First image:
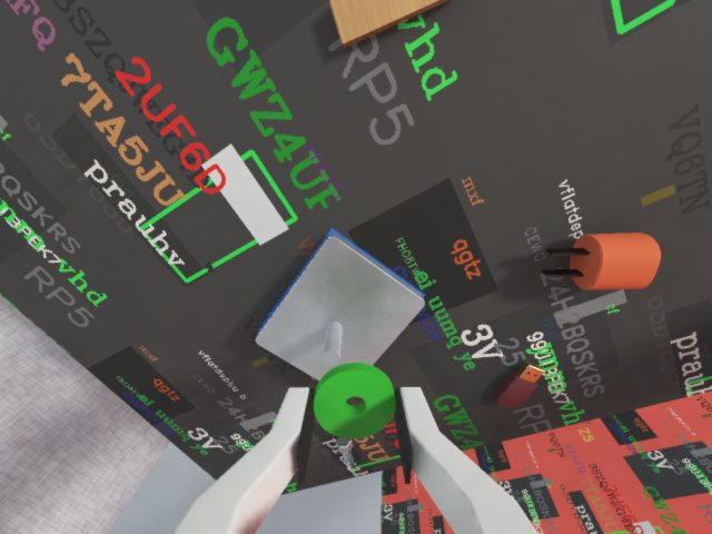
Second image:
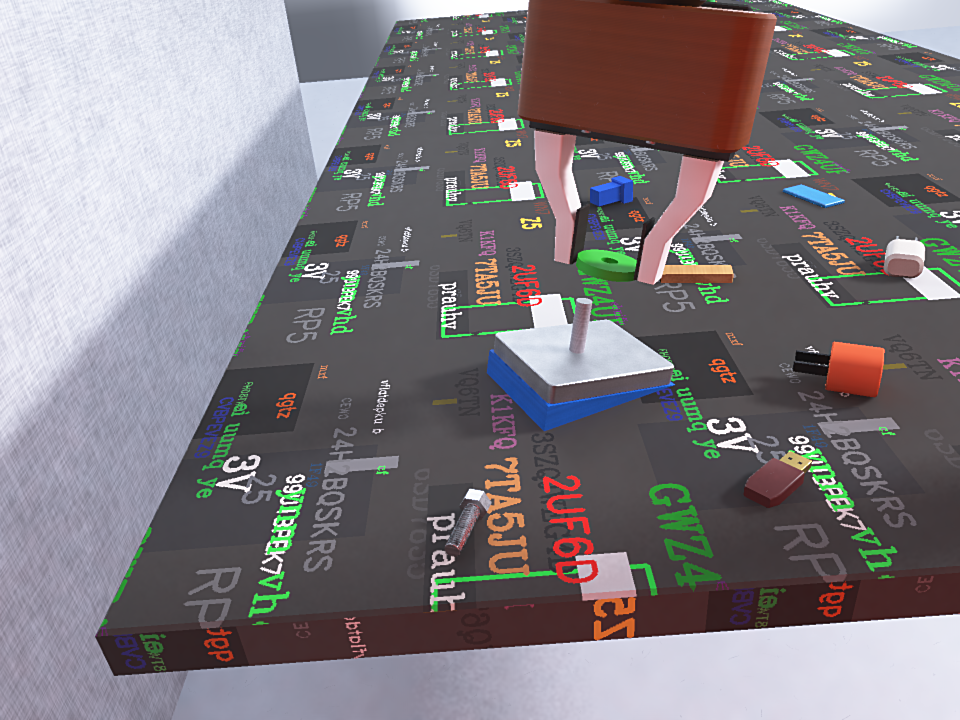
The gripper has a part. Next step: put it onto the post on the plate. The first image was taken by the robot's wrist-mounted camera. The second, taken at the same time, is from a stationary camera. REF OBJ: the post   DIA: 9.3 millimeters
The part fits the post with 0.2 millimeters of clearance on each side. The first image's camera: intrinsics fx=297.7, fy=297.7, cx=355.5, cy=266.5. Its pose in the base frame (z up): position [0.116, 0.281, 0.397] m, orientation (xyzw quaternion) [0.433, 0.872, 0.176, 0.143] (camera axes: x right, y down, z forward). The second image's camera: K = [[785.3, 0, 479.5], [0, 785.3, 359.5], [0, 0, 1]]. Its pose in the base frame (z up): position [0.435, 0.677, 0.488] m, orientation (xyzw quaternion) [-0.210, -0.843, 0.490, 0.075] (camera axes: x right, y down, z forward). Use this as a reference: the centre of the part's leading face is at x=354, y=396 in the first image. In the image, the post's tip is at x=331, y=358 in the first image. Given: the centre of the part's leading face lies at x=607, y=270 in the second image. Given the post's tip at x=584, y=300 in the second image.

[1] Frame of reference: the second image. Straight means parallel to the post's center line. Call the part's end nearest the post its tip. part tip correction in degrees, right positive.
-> 3
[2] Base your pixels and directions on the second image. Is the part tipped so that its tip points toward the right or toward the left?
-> Its tip points toward the left.
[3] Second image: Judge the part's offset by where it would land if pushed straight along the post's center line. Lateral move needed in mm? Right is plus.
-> -10.2 mm
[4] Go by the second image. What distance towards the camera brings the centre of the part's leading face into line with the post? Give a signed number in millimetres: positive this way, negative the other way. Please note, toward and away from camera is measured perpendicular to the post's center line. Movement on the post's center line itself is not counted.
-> -7.6
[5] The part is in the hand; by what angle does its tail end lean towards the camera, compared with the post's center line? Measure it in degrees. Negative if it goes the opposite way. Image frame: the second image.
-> -1
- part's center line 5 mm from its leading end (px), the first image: x=354, y=404
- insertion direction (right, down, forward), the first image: [-0.01, -0.30, 0.95]
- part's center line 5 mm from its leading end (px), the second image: x=609, y=261
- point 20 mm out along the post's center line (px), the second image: x=589, y=268
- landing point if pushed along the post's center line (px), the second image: x=601, y=308
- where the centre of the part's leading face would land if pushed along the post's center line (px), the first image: x=354, y=365
